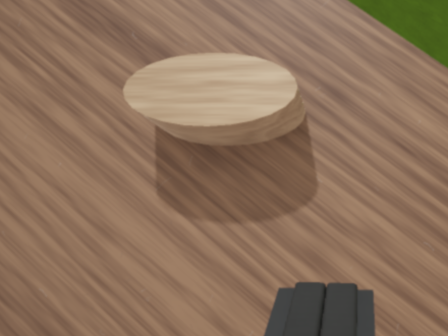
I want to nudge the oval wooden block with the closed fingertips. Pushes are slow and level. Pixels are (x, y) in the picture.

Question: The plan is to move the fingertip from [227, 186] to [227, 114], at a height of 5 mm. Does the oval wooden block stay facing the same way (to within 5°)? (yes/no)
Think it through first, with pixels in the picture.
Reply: In the picture, it goes mostly up.
The center of mass is at [220, 101]. Projected to the push's height, it's at [228, 110].
The push's line passes through the center of mass.
Pushing up, through the center of mass, slides it with almost no turn.
Answer: yes
